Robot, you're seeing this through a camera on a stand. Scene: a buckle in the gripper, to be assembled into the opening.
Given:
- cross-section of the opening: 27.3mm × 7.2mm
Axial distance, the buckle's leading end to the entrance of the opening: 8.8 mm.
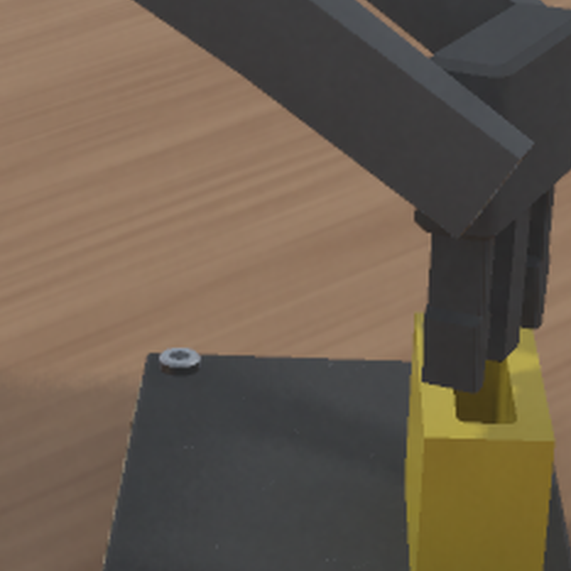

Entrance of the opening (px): (480, 373)

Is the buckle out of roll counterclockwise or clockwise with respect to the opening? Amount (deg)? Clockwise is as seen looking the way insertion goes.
23 degrees clockwise
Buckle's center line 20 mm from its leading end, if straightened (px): (496, 191)

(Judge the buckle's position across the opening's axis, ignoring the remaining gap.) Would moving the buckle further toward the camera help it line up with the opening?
No
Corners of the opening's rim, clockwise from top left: (446, 326), (501, 328), (518, 424), (456, 422)
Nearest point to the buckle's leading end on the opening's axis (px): (485, 308)
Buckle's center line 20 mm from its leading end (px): (497, 188)

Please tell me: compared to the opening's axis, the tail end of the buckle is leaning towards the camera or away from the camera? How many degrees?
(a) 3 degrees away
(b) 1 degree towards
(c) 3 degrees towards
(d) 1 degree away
a

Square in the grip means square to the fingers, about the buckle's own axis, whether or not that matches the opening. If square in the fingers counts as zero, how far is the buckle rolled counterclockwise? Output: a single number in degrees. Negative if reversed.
-4

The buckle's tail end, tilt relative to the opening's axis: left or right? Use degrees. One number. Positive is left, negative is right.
0
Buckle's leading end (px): (484, 351)
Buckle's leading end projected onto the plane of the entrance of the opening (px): (478, 418)
